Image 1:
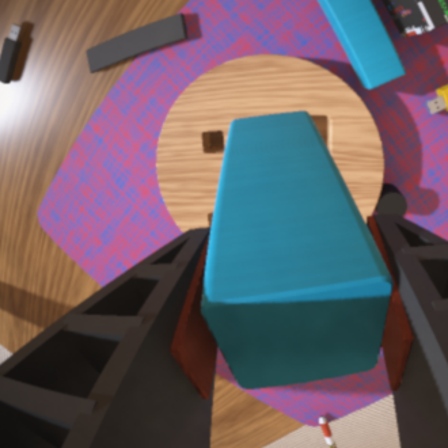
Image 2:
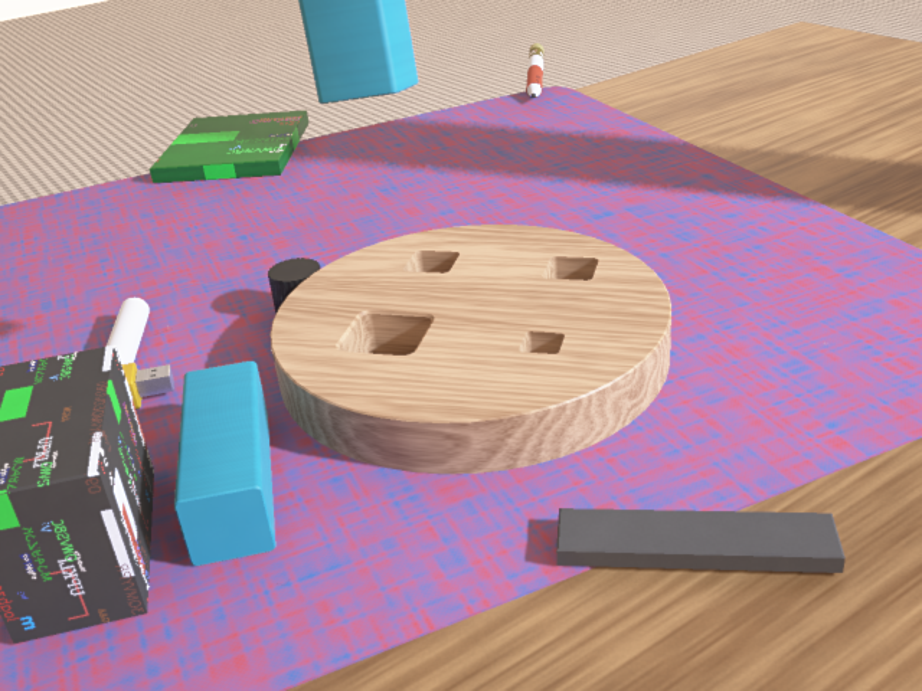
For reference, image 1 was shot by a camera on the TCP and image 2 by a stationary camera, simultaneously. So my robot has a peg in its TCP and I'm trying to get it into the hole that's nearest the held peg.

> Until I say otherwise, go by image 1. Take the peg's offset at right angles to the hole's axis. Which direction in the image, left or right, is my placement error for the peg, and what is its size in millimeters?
Left, 11.8 mm
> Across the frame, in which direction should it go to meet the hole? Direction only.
right
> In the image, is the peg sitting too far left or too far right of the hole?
Left
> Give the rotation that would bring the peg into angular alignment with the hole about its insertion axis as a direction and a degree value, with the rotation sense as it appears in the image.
clockwise 4 deg
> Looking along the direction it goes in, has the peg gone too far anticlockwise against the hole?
Yes
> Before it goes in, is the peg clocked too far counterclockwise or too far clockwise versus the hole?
counterclockwise
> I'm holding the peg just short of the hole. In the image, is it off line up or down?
up
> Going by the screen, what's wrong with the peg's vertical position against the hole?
It's high
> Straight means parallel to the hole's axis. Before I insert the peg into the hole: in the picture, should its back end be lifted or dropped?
Lifted
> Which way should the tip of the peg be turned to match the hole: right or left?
Right
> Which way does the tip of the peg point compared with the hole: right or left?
Left
